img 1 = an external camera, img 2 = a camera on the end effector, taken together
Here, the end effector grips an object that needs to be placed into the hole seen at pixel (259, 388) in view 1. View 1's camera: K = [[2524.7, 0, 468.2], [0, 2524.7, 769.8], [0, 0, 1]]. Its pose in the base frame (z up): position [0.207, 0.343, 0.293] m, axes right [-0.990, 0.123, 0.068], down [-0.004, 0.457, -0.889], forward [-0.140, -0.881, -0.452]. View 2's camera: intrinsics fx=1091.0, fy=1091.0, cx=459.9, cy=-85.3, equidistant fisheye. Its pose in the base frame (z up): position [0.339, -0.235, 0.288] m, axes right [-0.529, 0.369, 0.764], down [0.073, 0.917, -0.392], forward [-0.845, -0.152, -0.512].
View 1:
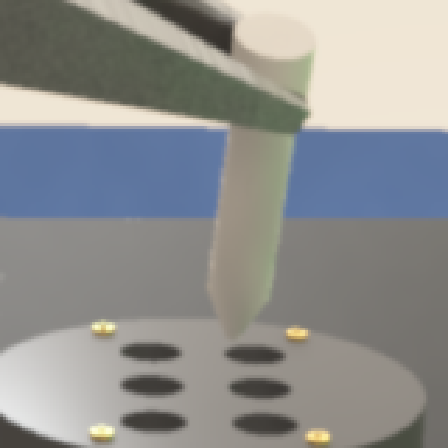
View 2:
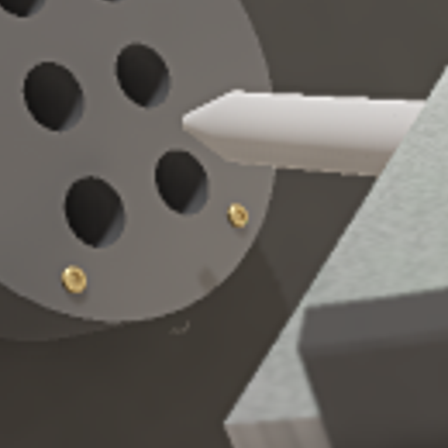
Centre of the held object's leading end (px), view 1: [232, 335]
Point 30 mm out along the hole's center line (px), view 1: [263, 271]
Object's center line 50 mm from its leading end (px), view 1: [257, 161]
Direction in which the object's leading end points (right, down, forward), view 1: [-0.18, 0.67, 0.72]
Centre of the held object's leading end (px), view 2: [187, 122]
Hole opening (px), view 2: [143, 75]
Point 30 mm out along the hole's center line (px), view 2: [222, 34]
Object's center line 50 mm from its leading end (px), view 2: [380, 138]
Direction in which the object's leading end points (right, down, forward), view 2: [-0.88, 0.05, 0.47]
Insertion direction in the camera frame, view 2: [-0.76, 0.39, 0.51]
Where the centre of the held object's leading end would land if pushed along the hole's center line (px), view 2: [140, 143]
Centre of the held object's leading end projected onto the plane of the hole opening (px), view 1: [230, 407]
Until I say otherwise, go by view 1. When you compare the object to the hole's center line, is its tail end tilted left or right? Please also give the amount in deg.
Right, 5°
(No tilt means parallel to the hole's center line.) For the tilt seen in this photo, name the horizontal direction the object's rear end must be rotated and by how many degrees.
Left, 5°
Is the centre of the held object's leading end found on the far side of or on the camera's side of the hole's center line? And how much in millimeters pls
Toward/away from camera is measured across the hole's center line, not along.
Camera's side, 15.7 mm
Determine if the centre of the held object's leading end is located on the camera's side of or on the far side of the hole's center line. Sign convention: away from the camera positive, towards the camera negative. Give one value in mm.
-15.7
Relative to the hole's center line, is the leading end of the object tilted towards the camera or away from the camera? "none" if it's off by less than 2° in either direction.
Away
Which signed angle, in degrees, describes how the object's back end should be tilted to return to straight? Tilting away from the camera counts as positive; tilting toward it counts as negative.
+21°
